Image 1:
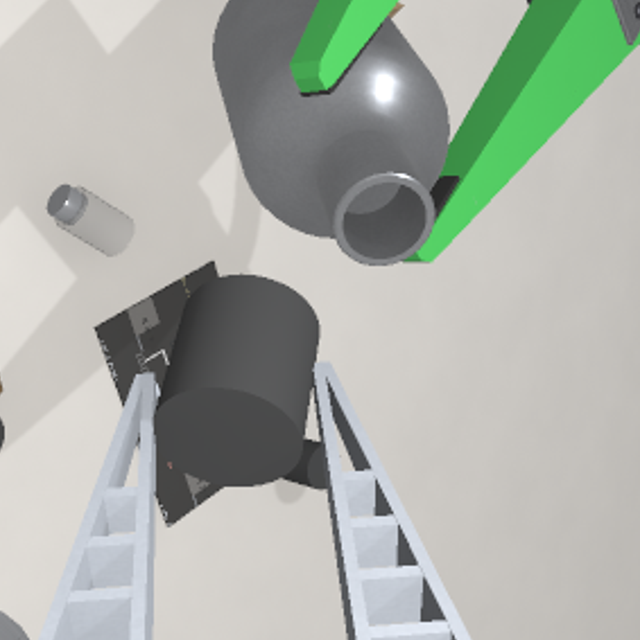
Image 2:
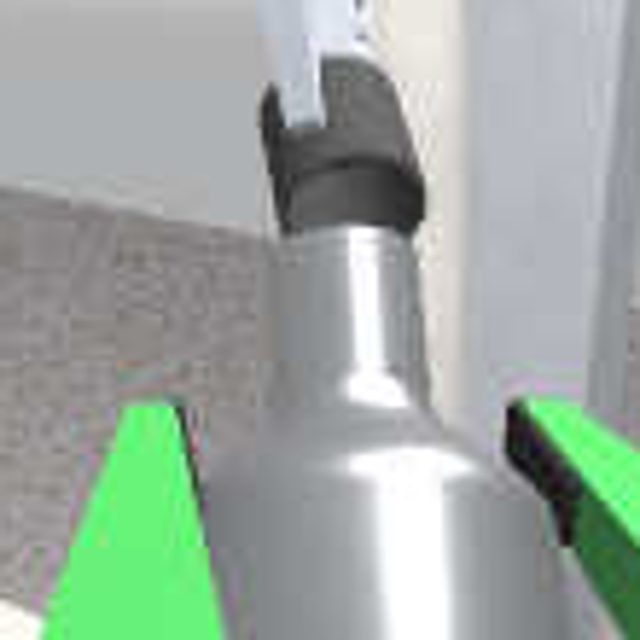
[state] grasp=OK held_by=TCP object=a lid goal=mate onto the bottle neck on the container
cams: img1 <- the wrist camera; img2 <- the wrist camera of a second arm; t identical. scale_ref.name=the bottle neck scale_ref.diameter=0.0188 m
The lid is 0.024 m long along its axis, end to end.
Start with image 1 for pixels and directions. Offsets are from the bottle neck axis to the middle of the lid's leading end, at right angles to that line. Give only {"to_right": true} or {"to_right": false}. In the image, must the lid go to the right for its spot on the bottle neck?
{"to_right": true}
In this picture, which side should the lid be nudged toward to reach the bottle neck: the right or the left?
It should be nudged toward the right.
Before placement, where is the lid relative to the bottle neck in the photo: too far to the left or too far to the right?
It's too far to the left.
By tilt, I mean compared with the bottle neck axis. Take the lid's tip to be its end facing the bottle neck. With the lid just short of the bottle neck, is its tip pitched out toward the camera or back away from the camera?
Out toward the camera
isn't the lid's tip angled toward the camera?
yes
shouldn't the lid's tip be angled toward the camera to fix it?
no
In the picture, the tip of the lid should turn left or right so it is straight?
left
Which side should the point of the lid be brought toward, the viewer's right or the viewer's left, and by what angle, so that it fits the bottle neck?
The viewer's left, 19°
